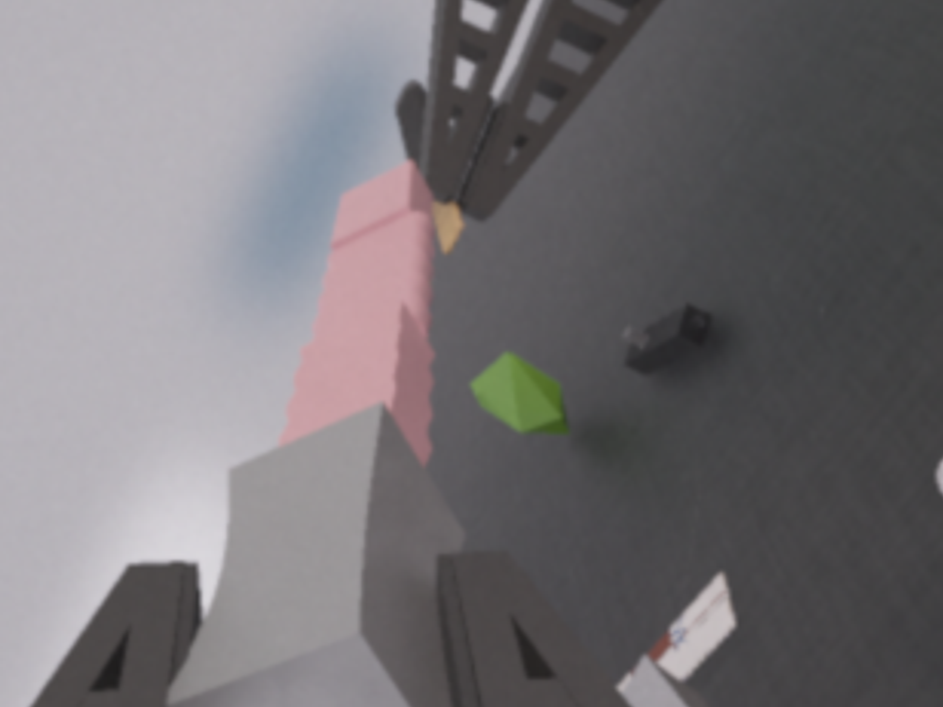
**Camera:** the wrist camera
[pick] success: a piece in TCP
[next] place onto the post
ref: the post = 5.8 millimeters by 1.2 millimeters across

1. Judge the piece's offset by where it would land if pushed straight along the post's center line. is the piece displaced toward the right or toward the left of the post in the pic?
toward the left
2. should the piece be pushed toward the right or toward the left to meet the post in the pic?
toward the right
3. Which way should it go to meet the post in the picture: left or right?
Right
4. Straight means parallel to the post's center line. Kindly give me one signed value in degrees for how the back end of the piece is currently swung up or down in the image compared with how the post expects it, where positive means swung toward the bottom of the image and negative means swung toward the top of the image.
+8°
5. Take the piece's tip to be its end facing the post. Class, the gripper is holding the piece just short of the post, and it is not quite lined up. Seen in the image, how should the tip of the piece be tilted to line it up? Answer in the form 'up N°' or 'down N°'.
down 8°
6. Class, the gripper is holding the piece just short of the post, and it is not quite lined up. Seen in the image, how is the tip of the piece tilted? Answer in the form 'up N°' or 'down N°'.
up 8°
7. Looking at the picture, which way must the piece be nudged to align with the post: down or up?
Down
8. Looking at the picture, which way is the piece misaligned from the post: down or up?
Up
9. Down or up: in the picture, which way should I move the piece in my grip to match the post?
down
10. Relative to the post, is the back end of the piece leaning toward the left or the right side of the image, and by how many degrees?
Toward the left side, 4 degrees
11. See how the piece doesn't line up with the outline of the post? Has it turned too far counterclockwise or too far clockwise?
clockwise
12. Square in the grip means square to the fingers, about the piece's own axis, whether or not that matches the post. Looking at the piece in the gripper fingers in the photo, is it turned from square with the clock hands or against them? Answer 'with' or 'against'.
against
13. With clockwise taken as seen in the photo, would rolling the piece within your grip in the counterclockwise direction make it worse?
Yes
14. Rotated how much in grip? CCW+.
+28°
